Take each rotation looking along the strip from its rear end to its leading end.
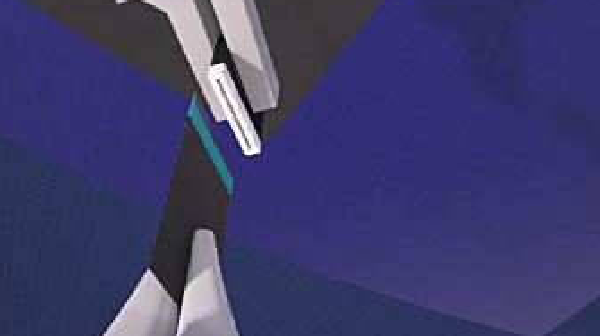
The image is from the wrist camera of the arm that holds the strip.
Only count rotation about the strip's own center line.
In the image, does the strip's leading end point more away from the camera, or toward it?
Away
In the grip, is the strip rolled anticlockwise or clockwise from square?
Anticlockwise
